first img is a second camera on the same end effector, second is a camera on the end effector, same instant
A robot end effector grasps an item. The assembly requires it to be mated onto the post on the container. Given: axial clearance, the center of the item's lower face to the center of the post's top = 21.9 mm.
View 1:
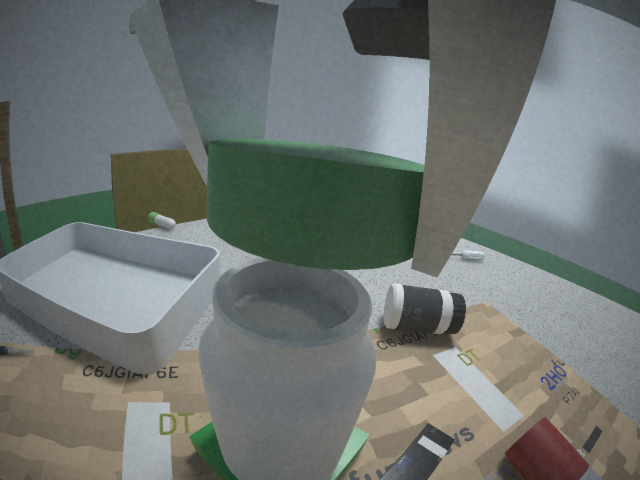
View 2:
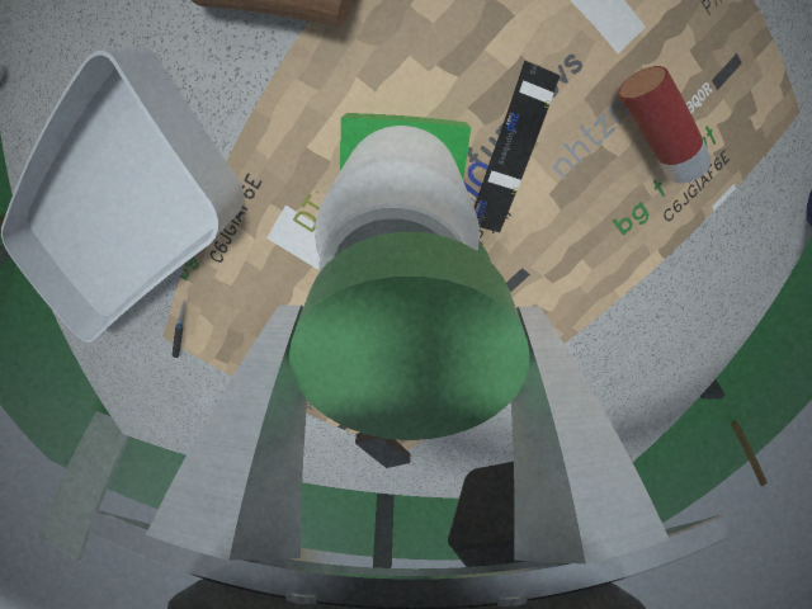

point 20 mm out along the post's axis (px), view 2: (390, 320)
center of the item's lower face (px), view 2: (409, 325)
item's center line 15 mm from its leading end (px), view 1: (324, 157)
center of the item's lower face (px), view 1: (316, 219)
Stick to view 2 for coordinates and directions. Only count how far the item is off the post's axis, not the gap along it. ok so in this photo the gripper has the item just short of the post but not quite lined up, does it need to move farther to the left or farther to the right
farther to the left
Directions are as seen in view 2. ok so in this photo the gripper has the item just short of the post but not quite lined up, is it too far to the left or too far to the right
too far to the right
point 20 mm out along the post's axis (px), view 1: (300, 221)
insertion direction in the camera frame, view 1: [-0.12, 0.92, 0.36]
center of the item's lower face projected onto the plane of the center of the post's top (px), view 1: (306, 296)
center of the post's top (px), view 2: (394, 276)
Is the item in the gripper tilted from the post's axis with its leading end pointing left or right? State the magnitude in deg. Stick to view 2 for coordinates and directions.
0°
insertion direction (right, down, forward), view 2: [0.01, -0.61, 0.79]
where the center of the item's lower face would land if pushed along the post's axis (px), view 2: (410, 276)
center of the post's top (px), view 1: (293, 289)
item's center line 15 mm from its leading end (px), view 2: (409, 371)
